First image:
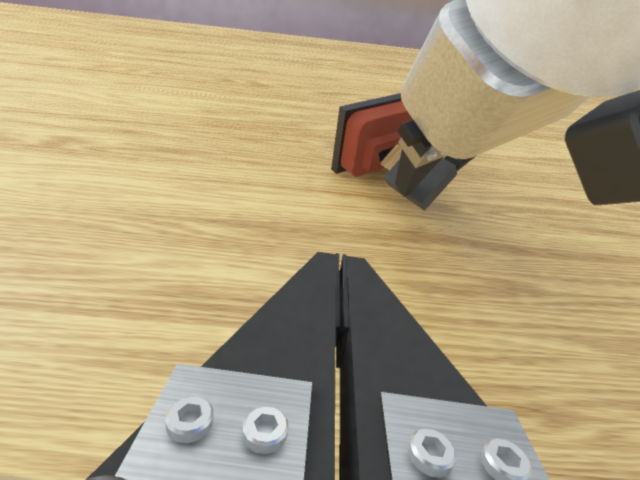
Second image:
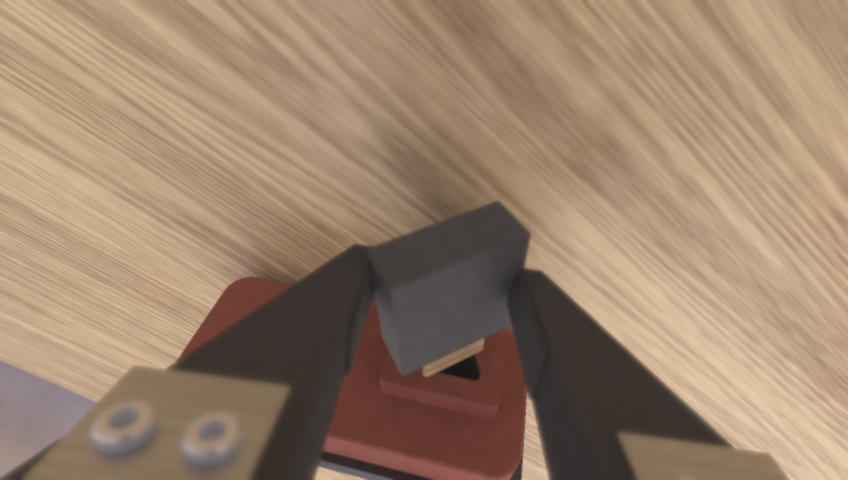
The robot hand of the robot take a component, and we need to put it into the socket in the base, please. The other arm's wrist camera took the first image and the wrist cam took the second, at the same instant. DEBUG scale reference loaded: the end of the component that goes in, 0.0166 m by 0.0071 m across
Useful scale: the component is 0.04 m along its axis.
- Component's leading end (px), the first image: (390, 156)
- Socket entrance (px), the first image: (388, 154)
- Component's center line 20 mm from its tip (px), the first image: (413, 172)
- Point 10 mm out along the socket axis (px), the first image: (399, 162)
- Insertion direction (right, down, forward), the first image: [-0.57, -0.61, 0.56]
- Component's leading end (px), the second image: (447, 352)
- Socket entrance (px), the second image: (445, 357)
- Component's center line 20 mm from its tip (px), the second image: (448, 304)
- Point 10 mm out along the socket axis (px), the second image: (448, 336)
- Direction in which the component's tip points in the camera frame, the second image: [0.03, 0.71, 0.71]
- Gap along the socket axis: 1.8 mm
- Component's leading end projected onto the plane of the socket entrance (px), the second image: (447, 356)
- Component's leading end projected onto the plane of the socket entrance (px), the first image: (388, 154)
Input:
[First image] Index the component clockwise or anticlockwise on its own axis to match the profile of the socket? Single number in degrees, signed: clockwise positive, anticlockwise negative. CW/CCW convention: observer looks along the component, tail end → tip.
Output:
39
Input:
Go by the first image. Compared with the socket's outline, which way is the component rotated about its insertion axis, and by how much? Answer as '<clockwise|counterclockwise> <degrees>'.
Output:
counterclockwise 39
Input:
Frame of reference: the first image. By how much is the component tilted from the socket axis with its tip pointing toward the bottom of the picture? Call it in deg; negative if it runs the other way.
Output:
2
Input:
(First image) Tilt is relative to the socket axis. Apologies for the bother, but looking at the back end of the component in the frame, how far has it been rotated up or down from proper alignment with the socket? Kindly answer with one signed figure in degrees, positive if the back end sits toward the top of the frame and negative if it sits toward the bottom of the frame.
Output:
+2°
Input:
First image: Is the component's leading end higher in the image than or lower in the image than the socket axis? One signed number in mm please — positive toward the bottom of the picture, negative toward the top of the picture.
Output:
0.5
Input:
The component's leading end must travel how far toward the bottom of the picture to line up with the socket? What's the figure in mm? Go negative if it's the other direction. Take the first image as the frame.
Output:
-0.5
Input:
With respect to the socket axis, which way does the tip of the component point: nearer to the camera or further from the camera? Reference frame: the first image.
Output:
Nearer
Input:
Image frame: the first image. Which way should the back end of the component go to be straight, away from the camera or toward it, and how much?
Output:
Toward the camera, 4 degrees.
